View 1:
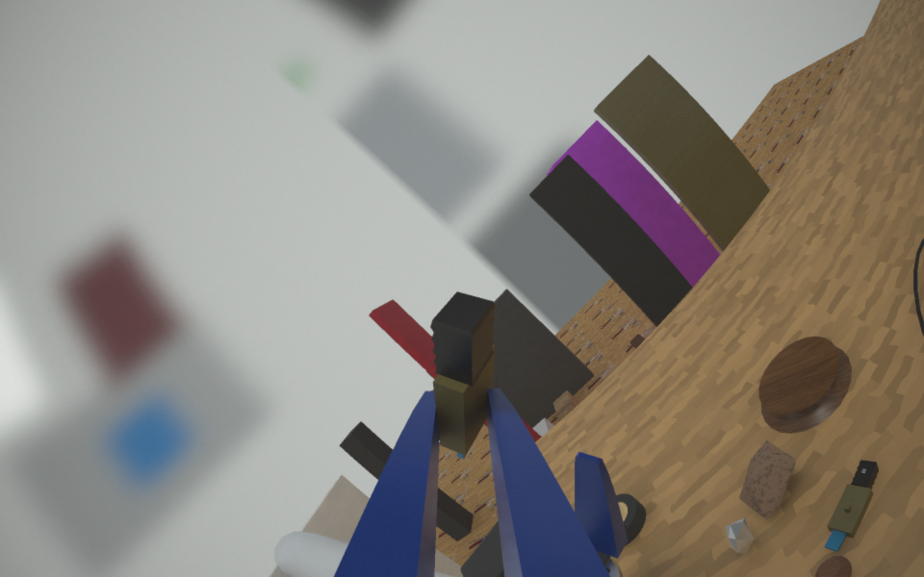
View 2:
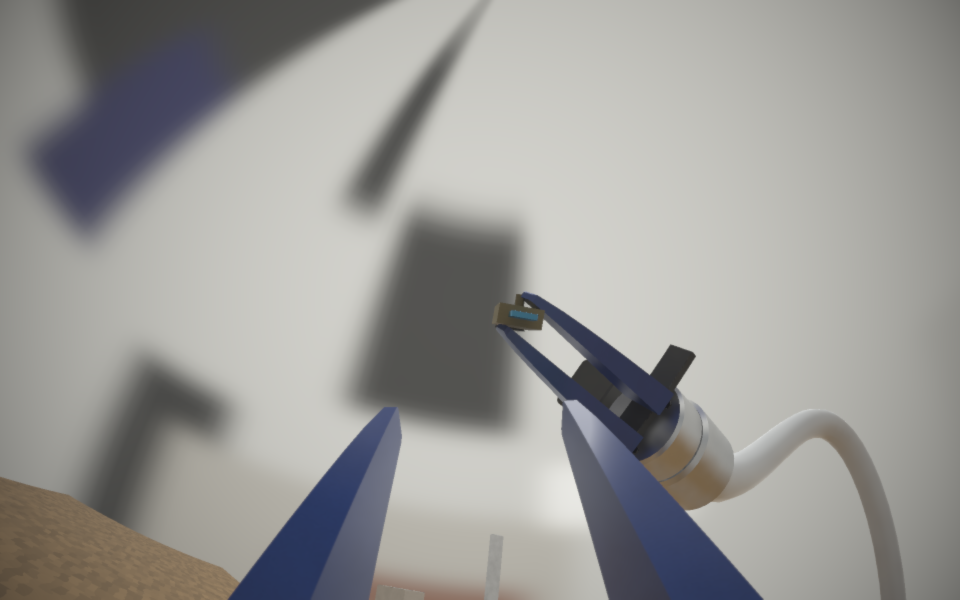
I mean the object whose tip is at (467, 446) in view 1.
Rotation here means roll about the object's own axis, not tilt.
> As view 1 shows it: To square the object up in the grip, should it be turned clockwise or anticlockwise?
Anticlockwise
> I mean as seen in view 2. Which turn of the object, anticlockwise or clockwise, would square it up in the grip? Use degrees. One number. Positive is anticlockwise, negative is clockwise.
-28
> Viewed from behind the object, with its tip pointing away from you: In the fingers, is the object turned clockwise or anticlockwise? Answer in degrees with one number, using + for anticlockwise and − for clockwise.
-28
